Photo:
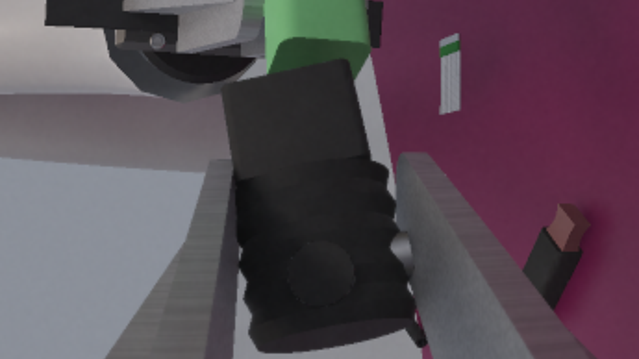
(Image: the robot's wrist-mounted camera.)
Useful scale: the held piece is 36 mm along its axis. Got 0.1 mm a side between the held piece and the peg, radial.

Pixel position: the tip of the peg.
[318, 63]

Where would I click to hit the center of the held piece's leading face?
[291, 97]

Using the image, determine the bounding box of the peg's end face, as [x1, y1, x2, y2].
[263, 35, 375, 89]

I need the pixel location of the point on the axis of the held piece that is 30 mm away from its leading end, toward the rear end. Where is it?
[328, 293]

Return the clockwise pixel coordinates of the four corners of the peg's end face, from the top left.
[282, 35], [375, 43], [349, 89], [263, 83]

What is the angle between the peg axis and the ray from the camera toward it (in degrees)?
60 degrees

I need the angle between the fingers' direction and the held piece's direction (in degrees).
51 degrees

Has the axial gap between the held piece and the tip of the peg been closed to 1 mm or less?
No

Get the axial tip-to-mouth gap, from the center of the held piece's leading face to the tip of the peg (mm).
6.5 mm

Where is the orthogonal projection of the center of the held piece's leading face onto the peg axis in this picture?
[320, 100]

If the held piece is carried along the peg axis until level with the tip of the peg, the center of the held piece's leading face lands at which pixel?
[289, 60]

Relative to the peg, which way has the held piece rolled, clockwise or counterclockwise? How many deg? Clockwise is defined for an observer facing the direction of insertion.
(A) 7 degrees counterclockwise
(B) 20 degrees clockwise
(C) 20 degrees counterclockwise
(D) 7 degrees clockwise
C

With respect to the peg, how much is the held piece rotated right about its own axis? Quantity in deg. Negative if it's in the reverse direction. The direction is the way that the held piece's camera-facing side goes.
-20

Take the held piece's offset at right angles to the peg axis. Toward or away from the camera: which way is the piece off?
Toward the camera

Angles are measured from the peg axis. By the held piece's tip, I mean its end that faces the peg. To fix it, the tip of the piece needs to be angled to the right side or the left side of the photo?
It needs to be angled to the right side.

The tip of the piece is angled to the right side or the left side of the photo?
It is angled to the left side.

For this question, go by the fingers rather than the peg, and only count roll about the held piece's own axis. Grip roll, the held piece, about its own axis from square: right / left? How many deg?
Left, 8 degrees

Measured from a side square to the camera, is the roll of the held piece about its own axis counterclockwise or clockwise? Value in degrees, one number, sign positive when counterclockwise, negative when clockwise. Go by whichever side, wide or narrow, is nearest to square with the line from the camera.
2
